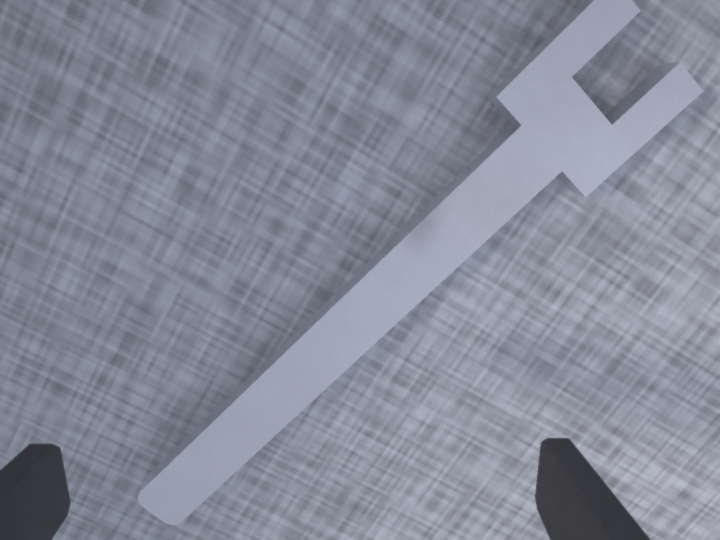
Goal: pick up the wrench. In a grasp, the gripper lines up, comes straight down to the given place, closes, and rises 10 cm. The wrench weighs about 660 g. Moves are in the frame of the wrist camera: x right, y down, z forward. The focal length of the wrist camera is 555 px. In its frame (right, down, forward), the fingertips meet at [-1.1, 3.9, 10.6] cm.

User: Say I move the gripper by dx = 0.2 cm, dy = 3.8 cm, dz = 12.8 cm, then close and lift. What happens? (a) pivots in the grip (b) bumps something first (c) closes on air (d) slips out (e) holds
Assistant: b

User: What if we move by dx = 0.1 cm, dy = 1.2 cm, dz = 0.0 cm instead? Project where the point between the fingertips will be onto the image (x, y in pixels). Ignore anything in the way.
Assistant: [308, 537]

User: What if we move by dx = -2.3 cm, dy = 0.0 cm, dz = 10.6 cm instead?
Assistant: [271, 371]
